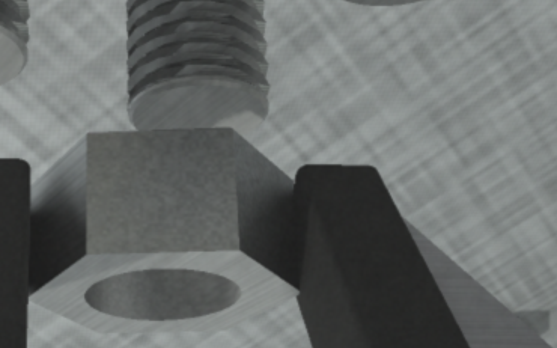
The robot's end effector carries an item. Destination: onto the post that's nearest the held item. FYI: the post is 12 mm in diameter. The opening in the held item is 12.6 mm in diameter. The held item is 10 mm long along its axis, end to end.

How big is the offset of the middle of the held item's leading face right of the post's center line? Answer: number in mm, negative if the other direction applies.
-3

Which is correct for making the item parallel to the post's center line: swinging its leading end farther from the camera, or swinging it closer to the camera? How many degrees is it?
1° closer

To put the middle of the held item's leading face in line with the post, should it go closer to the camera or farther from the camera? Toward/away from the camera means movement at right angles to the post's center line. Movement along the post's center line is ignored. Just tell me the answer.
Closer

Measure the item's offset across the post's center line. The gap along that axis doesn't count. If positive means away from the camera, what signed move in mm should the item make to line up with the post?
-3 mm
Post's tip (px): (198, 116)
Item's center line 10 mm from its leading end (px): (162, 293)
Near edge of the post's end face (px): (198, 83)
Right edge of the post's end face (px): (268, 113)
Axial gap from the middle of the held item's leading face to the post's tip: 4 mm
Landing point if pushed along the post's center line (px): (158, 134)
